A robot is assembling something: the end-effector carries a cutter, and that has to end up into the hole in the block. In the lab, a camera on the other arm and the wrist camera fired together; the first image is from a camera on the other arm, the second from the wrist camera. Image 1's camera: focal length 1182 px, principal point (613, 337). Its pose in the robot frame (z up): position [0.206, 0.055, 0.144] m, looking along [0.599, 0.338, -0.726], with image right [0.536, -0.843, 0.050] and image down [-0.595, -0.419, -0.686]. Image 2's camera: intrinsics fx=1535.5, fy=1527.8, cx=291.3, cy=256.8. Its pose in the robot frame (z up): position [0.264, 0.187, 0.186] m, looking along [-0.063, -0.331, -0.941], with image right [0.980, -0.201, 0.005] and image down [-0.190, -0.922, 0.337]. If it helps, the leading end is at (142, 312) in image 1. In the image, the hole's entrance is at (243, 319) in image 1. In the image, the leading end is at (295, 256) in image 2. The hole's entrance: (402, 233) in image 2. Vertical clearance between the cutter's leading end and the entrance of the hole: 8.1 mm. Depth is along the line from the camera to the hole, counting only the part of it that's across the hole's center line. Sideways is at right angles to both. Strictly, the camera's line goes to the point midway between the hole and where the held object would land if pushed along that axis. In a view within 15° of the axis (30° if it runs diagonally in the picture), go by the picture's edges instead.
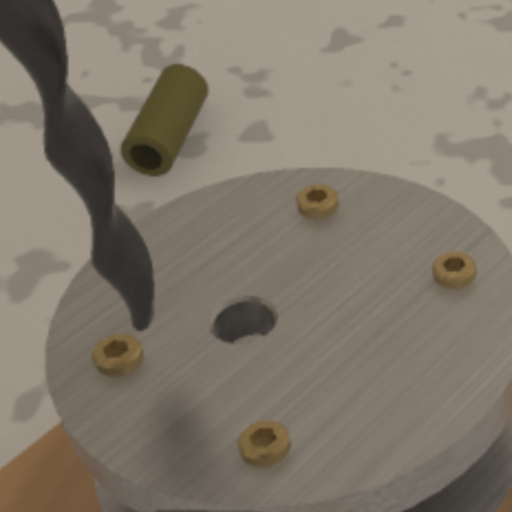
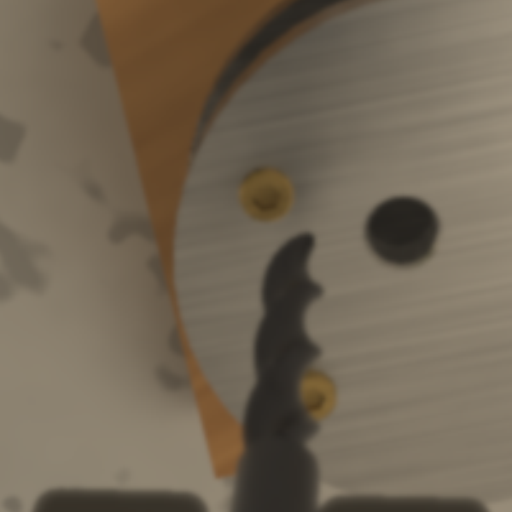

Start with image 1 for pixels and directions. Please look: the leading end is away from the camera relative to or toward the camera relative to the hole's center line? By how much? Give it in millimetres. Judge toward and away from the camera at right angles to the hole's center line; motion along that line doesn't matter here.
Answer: Toward, 3 mm
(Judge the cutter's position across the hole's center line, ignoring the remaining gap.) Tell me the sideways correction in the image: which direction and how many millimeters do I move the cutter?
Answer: Right, 10 mm
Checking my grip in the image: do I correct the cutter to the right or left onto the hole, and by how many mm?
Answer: Right, 10 mm
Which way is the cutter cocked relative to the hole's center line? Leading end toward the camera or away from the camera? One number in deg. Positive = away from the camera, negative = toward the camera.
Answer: 0
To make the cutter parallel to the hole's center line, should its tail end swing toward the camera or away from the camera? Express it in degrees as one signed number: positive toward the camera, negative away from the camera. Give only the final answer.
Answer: 0
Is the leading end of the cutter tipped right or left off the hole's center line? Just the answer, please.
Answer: Right
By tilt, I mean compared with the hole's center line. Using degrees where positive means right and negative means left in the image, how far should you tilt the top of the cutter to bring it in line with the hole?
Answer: 2°
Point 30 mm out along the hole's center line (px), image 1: (188, 103)
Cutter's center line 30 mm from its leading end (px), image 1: (46, 74)
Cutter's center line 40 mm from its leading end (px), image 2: (279, 447)
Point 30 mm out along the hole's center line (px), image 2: (430, 355)
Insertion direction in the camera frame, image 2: [0.00, -0.34, 0.94]
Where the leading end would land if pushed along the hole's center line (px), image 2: (295, 228)
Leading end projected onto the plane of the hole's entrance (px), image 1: (159, 363)
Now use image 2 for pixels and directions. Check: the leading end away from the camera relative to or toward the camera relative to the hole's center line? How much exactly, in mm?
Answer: Toward, 2 mm
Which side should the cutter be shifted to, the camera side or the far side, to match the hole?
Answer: The far side, 2 mm.
